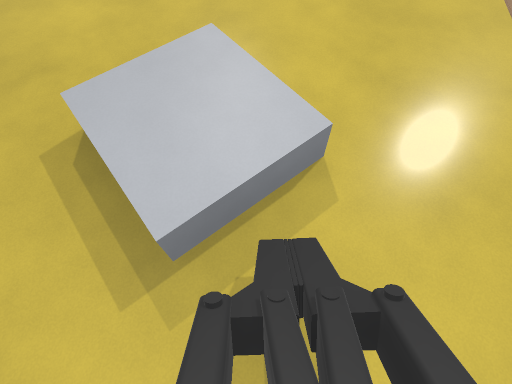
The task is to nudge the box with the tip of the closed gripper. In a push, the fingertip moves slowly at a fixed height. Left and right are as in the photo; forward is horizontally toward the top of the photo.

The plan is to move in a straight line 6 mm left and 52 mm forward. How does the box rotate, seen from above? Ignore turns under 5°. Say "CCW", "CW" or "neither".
CCW

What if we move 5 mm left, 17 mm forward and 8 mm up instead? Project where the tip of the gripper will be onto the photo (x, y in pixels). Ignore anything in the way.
(273, 199)

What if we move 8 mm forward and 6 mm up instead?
(287, 225)
